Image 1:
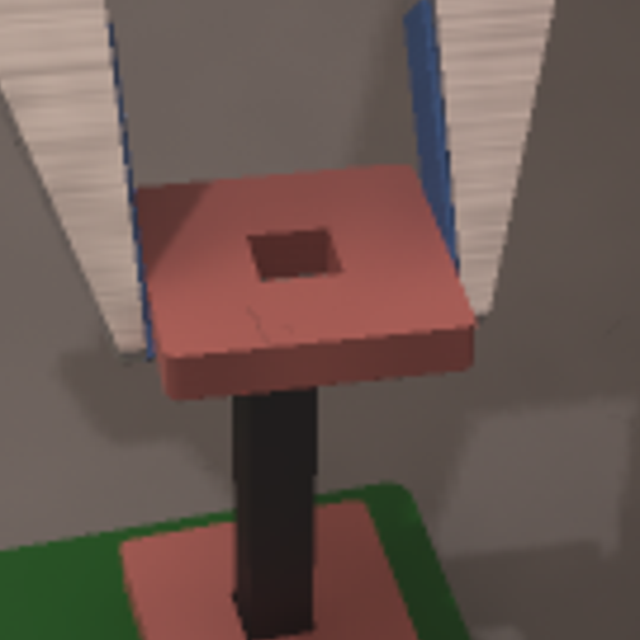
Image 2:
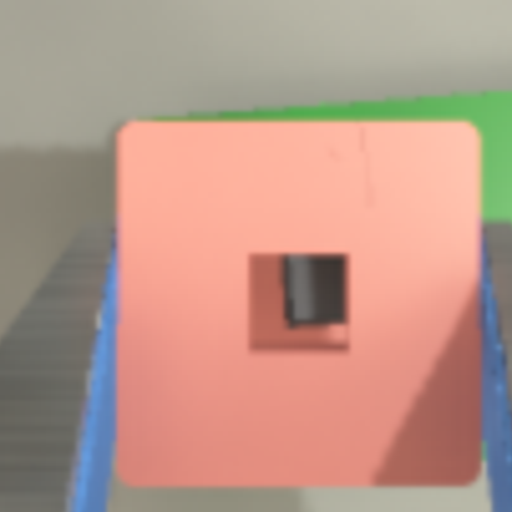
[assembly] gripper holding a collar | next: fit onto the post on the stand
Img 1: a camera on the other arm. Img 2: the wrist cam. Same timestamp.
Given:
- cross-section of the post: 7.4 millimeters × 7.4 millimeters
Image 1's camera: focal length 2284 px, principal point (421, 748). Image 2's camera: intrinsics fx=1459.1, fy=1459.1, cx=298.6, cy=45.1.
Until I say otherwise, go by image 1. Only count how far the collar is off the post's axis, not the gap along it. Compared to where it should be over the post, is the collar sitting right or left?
right
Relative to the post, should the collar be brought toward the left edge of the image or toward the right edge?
It should be brought toward the left edge.
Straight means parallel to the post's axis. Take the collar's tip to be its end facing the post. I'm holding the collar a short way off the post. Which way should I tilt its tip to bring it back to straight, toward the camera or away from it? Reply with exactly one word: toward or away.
away
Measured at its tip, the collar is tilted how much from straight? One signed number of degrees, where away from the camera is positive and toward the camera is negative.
-7°
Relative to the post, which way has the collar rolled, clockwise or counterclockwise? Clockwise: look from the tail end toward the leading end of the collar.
Clockwise
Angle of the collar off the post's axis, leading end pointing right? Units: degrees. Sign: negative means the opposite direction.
+1
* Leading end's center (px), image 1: (295, 300)
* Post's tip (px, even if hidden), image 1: (274, 326)
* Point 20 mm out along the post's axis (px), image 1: (275, 167)
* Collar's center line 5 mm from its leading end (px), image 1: (294, 258)
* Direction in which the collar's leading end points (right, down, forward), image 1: [-0.03, 0.70, 0.71]
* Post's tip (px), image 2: (324, 283)
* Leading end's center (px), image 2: (299, 294)
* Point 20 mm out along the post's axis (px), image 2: (329, 282)
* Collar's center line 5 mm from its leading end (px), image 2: (299, 302)
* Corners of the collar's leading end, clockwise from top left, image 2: (126, 121), (471, 121), (473, 470), (124, 470)
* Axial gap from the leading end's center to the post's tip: 2.3 mm
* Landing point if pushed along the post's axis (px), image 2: (299, 294)
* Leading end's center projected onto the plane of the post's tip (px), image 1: (295, 317)
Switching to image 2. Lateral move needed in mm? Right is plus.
2.2 mm
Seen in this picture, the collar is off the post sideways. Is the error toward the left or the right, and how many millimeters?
Toward the left, 2.2 mm
